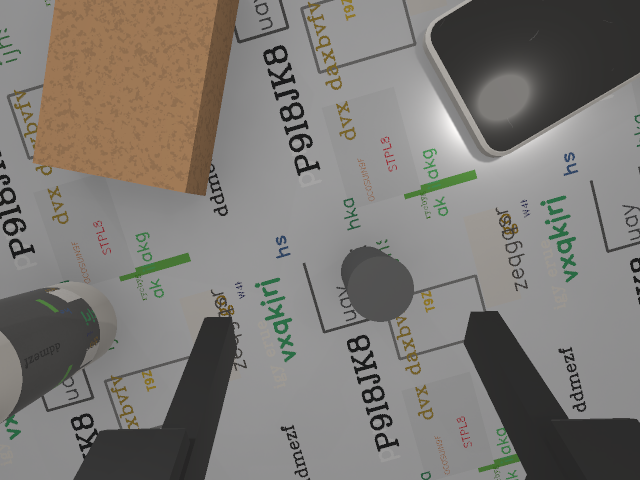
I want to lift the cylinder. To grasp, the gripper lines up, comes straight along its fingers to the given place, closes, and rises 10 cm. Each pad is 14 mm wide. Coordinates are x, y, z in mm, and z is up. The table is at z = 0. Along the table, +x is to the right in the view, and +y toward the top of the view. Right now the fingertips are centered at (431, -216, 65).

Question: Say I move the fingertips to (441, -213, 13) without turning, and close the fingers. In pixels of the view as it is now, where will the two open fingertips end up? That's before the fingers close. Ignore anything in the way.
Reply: (279, 289) and (442, 285)

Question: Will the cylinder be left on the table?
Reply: No.

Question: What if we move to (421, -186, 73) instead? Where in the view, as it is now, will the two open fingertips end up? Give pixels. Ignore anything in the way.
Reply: (193, 242) and (445, 236)

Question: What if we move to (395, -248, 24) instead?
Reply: (176, 370) and (348, 366)
